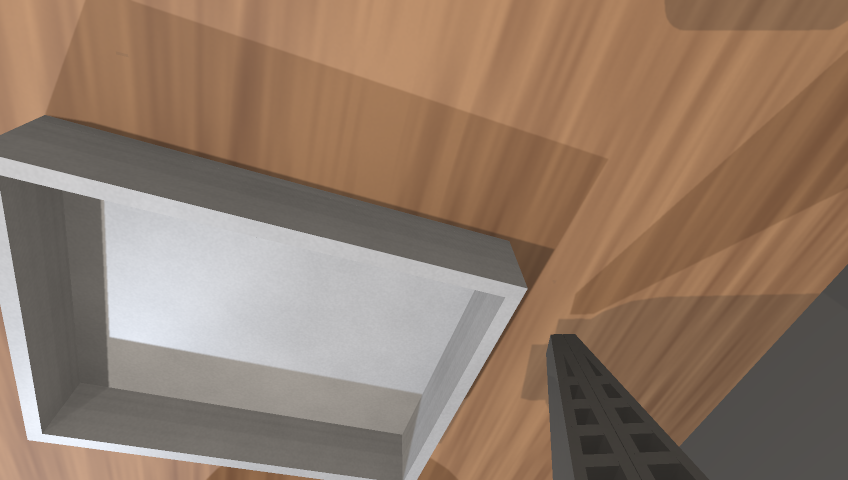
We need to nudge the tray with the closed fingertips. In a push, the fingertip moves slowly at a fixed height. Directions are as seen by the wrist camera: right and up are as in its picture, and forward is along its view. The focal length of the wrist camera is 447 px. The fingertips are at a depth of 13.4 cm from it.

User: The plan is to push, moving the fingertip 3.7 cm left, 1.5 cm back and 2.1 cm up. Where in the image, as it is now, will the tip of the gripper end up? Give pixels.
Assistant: (440, 278)

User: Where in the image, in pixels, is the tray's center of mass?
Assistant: (268, 331)

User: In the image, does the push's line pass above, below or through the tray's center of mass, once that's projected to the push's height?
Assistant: Above it

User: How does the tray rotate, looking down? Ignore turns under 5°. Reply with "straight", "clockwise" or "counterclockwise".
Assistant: counterclockwise

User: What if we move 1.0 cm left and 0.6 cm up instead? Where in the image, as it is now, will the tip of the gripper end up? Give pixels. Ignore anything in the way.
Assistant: (526, 323)

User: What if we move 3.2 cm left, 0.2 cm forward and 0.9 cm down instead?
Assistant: (452, 372)

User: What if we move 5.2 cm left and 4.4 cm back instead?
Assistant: (367, 394)
